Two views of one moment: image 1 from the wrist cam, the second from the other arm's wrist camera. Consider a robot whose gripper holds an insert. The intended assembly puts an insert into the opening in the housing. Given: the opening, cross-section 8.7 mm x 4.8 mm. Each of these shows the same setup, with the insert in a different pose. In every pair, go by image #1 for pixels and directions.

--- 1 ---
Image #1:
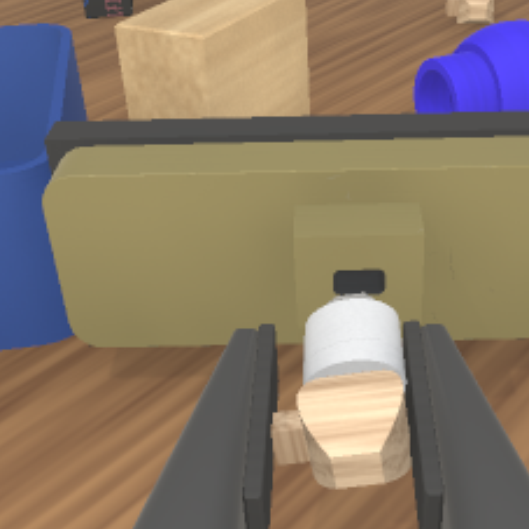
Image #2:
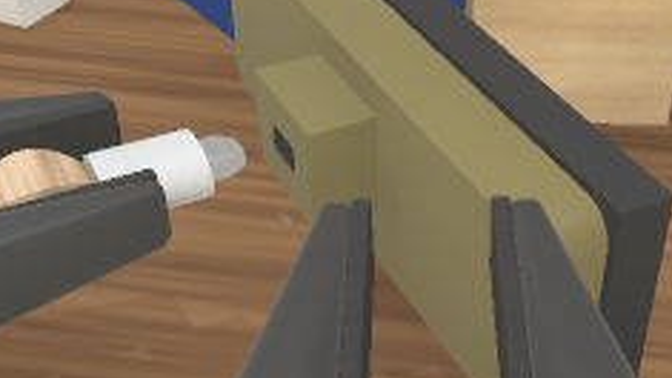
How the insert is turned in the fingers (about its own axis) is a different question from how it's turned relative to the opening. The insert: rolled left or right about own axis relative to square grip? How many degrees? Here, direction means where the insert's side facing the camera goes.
left, 8 degrees

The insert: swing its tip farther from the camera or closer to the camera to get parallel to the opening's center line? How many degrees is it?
0 degrees
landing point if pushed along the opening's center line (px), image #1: x=350, y=279

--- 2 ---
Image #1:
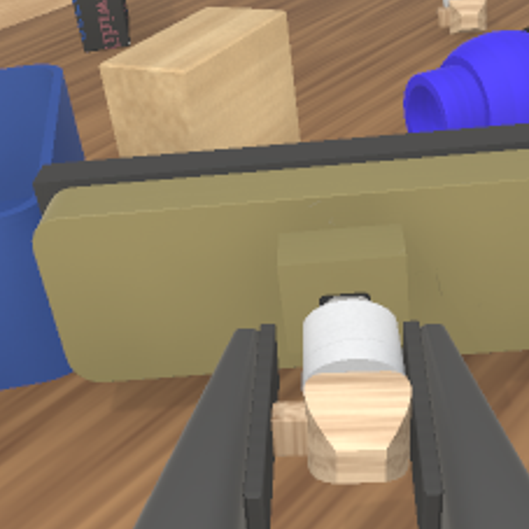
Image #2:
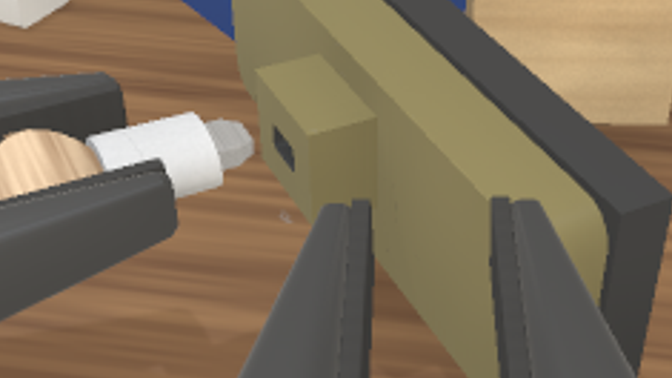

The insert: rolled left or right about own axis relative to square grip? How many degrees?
0 degrees

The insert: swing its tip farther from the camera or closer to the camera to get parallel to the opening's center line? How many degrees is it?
closer, 1 degree
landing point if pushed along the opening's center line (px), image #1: x=347, y=284

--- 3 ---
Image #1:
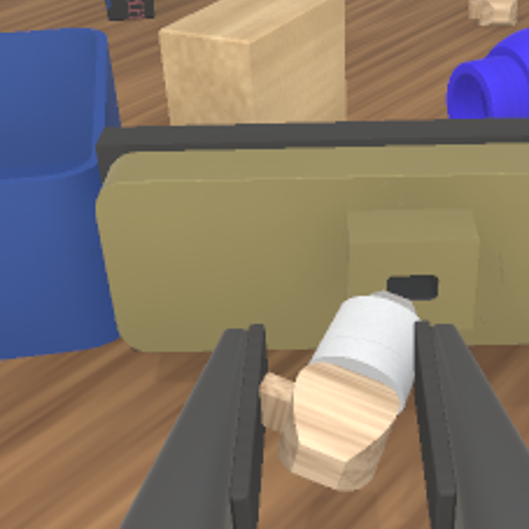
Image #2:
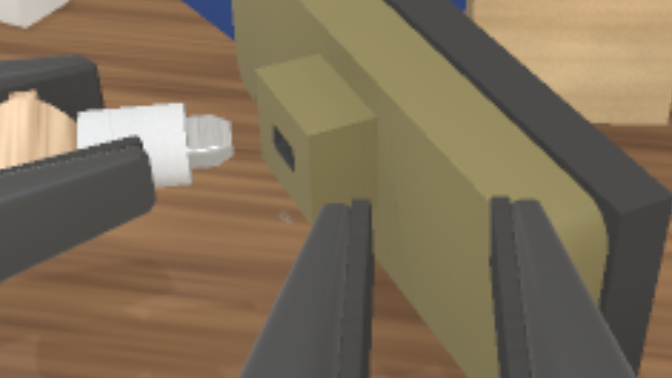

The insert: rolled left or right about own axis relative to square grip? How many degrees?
right, 15 degrees
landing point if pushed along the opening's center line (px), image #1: x=392, y=278

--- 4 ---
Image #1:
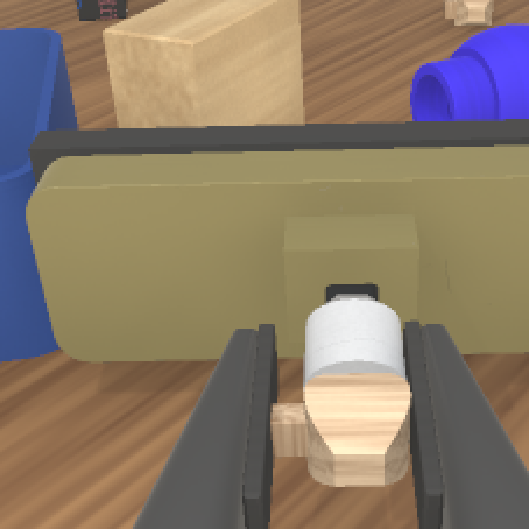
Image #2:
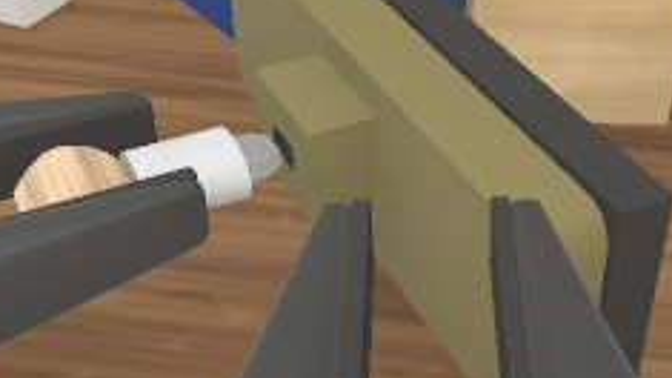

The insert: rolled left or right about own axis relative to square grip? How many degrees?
0 degrees

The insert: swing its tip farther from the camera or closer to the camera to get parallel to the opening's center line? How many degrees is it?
0 degrees
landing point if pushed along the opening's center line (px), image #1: x=351, y=296
